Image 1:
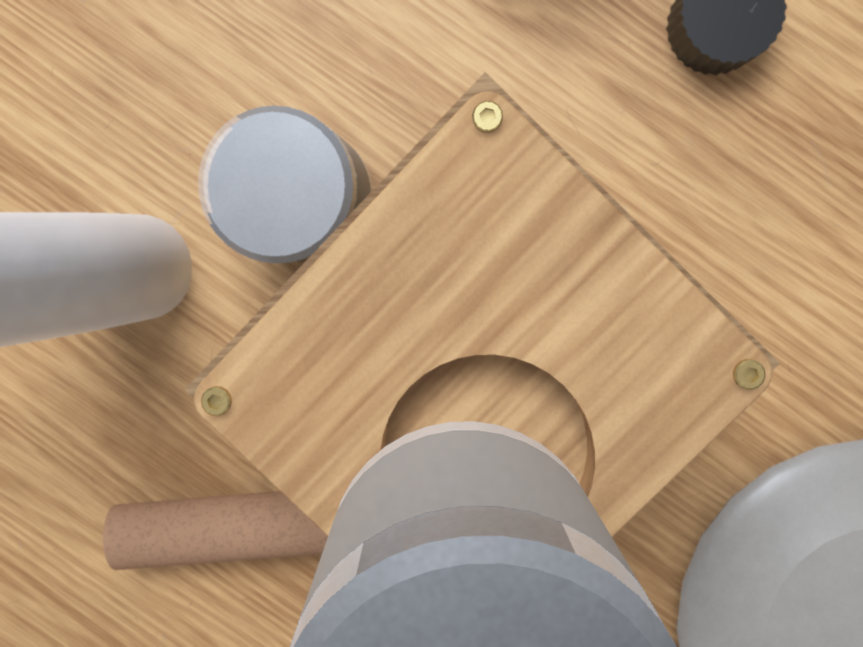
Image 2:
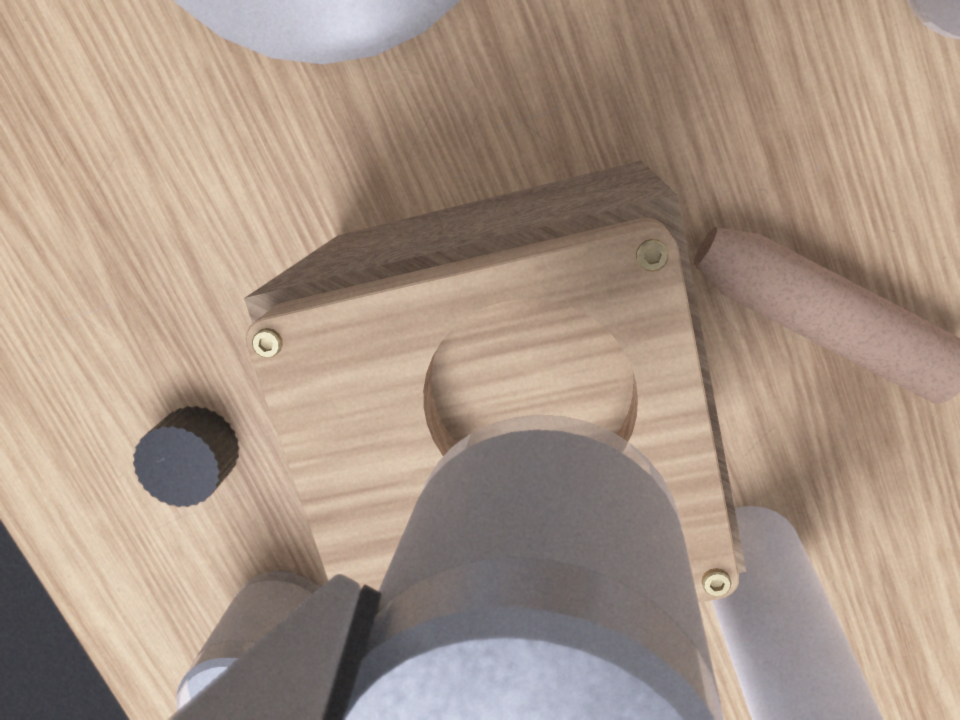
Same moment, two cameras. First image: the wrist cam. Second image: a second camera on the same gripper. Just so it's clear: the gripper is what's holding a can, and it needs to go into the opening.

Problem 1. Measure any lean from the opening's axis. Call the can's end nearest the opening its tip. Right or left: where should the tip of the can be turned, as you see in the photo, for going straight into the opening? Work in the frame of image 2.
left
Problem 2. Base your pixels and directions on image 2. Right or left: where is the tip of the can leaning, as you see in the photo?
right
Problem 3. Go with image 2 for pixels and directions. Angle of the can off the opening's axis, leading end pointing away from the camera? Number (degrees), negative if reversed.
1
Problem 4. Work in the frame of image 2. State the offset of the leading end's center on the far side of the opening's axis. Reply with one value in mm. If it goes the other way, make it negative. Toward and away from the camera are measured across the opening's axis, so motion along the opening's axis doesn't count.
2.0
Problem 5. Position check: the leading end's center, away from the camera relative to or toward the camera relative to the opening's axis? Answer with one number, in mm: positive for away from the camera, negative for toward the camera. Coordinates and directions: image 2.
2.0
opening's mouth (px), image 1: [487, 460]
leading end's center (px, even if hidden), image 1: [464, 548]
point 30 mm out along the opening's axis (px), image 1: [491, 502]
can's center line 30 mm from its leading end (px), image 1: [472, 634]
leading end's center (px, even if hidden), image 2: [546, 533]
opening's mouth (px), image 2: [529, 403]
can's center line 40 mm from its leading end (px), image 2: [529, 698]
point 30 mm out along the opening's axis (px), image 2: [523, 460]
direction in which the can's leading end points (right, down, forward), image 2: [0.12, -0.29, 0.95]
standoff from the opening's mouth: 52.9 mm
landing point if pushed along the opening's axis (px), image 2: [550, 412]
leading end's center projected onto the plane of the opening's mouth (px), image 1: [464, 463]
